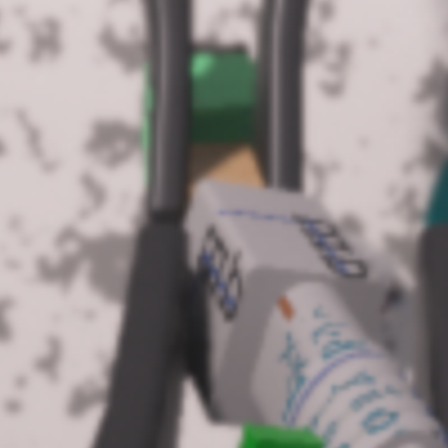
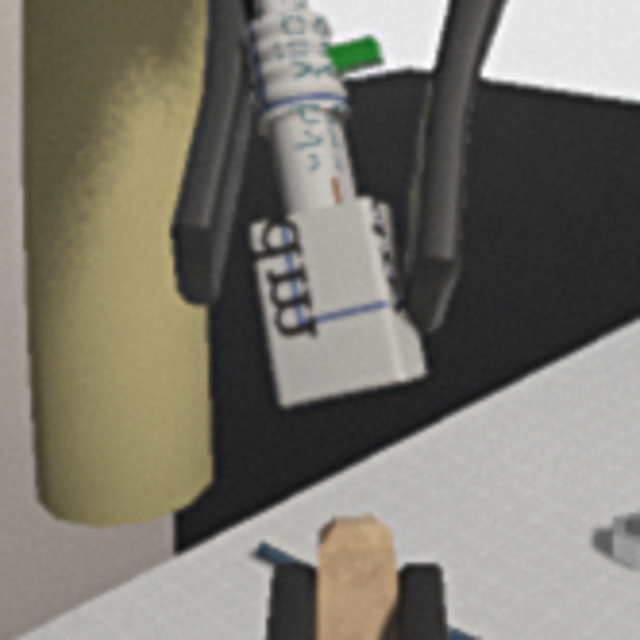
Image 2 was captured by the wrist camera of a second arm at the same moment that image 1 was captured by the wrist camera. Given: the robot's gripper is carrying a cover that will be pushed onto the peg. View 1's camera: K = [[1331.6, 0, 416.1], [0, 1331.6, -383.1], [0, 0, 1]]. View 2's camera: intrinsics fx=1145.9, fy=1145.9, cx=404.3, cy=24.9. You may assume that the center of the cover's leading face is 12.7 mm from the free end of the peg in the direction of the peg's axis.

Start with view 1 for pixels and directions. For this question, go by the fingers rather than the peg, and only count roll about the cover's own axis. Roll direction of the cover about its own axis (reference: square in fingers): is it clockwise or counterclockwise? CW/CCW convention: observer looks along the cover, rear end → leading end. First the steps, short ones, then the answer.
Across its leading end, its midline runs from [221, 321] to [261, 186]
Square in the fingers, that would run from [239, 321] to [243, 186]
So it's rolled about 16° clockwise
So: clockwise

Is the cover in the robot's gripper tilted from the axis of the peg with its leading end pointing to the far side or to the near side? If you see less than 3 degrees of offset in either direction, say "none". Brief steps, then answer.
Leading end at [241, 253]
20 mm back along its center line: [308, 368]
If it were straight, that would be at [265, 341]
The difference has a component of 44.2 px to the far side
At about 13.1 px/mm, that's 44.2 / 13.1 = 3.4 mm
Its rear end leans asin(3.4 / 20) = 10° that way, so its leading end points to the near side
So: near side

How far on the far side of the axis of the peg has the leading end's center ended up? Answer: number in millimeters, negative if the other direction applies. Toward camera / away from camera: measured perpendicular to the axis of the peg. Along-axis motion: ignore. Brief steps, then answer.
View 1: leading end at [241, 253], peg at [230, 240]
View 2: leading end at [355, 391], peg at [355, 520]
Let g be the gap along the axis, d the offset away from view 1's camera, and s the offset to the right in view 1
s ≈ 0.7 mm
In view 1 it looks 1.4 mm out along the axis: 0.32 g + 0.95 d - 0.01 s = 1.4
In view 2 it looks 11.7 mm out along the axis: 0.98 g + 0.21 d - 0.07 s = 11.7
Solving: g = 12.6 mm, d = -2.8 mm
So: -2.8

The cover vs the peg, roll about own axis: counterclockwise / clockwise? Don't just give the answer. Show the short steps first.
Across its leading end, its midline runs from [221, 321] to [261, 186]
Matched to the peg, that would run from [238, 321] to [244, 186]
So it's rolled about 15° clockwise
So: clockwise

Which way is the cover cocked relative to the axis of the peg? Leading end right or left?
left

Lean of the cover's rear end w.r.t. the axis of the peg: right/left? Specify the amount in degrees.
right, 8 degrees
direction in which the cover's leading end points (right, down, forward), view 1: [-0.39, -0.01, 0.92]
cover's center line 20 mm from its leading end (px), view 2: [317, 192]
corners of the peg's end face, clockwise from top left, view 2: [334, 516], [374, 515], [376, 524], [335, 526]
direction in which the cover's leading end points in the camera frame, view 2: [0.21, 0.94, -0.29]
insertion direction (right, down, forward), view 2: [0.02, 0.98, -0.18]
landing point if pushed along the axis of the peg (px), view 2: [357, 527]
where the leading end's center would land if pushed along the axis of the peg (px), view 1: [230, 211]
